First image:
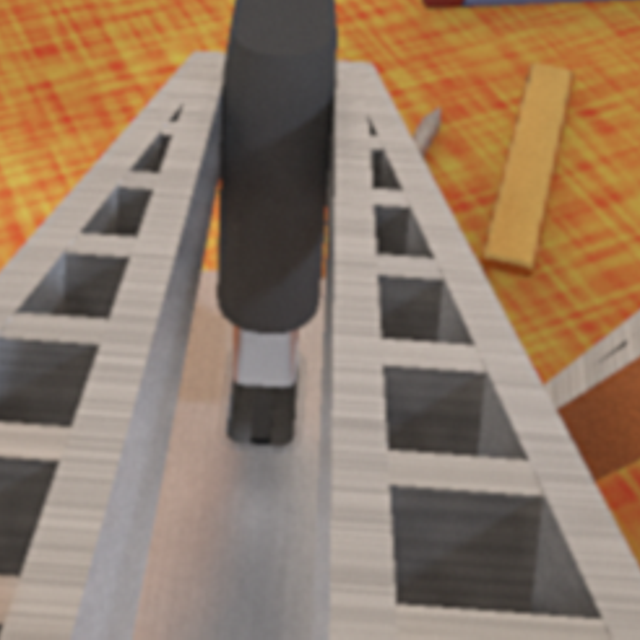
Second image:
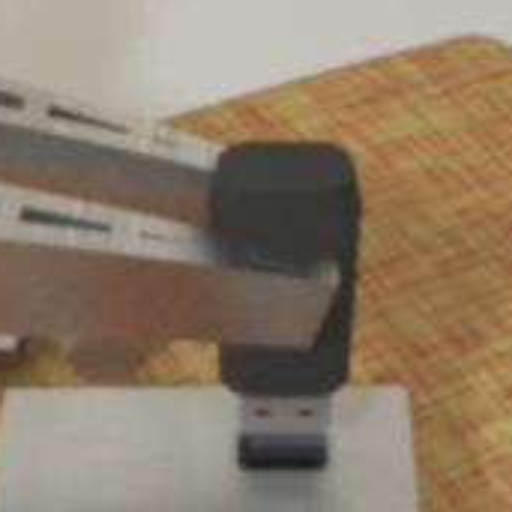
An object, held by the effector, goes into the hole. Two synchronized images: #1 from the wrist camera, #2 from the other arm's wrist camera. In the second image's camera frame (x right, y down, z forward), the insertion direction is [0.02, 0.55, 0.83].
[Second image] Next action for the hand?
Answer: It's lined up and straight, so push it straight in.
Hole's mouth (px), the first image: (263, 396)
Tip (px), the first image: (267, 341)
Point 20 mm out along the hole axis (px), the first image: (270, 278)
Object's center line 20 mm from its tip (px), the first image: (273, 217)
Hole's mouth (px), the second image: (283, 449)
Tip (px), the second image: (283, 414)
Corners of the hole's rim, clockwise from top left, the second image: (237, 429), (328, 429), (330, 470), (236, 470)
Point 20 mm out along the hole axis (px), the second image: (284, 371)
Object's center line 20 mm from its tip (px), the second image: (284, 327)
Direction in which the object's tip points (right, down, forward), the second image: [0.03, 0.56, 0.83]
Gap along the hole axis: 9.6 mm
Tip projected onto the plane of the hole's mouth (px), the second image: (283, 450)
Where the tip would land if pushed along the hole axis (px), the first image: (264, 396)
